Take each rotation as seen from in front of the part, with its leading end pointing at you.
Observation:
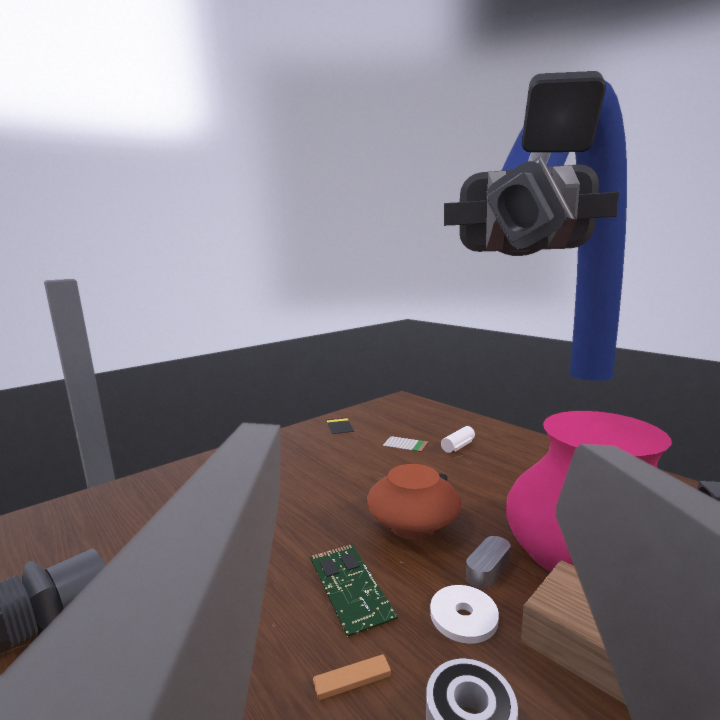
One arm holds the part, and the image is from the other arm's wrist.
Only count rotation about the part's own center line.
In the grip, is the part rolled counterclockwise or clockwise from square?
counterclockwise
